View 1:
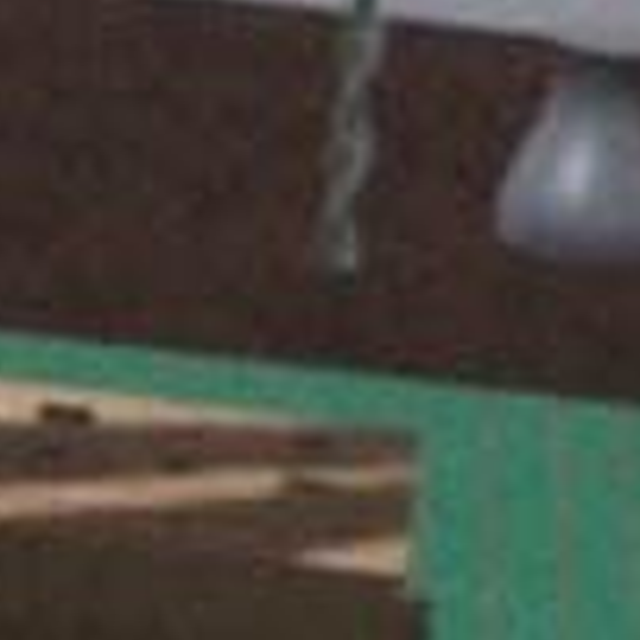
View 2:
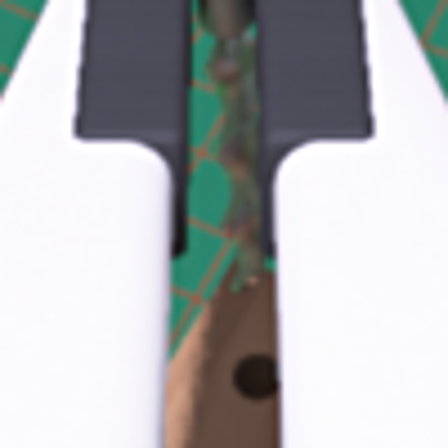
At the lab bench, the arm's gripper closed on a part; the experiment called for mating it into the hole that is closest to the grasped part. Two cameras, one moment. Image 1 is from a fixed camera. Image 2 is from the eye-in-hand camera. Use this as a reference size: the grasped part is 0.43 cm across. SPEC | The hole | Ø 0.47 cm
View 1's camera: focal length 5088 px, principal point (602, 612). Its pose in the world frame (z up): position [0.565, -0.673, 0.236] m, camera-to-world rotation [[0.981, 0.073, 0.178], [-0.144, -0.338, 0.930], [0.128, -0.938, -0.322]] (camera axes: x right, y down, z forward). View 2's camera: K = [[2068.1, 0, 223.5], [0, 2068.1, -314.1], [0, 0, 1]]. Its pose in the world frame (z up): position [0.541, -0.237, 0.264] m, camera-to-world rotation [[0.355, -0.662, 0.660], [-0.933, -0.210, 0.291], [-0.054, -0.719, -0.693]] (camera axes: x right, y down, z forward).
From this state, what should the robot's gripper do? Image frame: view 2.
It's lined up and straight, so slide it straight in.
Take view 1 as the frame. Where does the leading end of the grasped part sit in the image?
(334, 264)
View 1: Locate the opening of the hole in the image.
(314, 444)
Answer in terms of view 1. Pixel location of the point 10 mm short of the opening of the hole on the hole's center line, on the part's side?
(326, 346)
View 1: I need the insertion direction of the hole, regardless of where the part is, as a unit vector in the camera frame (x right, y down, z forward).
[-0.13, 0.94, 0.32]
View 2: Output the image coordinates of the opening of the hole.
(258, 376)
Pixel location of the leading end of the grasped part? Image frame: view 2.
(249, 274)
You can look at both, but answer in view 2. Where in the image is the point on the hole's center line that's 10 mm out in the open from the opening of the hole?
(253, 321)
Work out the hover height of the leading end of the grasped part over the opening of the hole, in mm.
18.2 mm
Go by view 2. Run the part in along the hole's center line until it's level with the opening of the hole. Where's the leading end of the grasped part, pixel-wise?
(258, 378)
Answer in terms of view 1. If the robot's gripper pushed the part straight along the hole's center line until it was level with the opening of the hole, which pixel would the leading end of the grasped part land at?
(313, 444)
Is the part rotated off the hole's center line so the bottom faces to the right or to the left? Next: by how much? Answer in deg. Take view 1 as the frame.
0°
